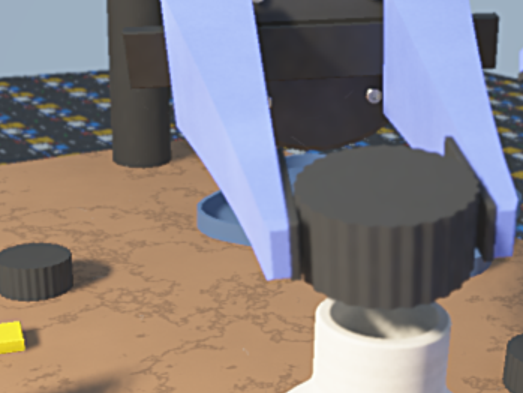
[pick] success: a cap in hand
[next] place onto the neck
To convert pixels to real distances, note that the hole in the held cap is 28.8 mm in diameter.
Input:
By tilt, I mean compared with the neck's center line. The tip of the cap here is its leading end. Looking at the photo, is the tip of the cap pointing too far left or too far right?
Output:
It's pointing too far right.
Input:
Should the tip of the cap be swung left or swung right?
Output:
It should be swung left.
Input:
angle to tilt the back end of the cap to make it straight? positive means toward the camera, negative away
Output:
-9°
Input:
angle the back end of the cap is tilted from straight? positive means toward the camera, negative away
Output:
+9°
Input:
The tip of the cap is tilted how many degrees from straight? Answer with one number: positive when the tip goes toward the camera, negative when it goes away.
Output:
-9°
